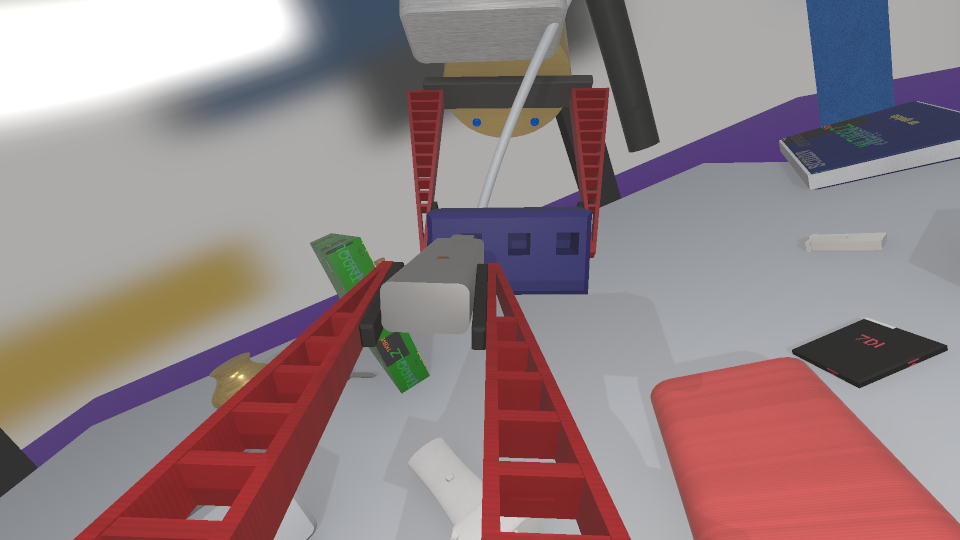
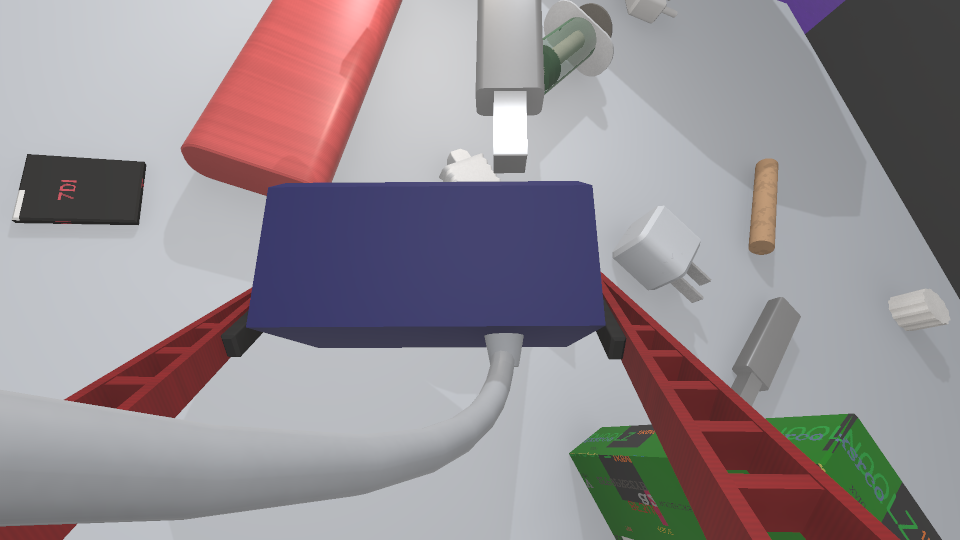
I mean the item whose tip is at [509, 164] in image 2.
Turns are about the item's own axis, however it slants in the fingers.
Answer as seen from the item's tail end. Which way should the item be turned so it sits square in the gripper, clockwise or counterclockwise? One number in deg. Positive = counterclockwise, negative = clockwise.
0
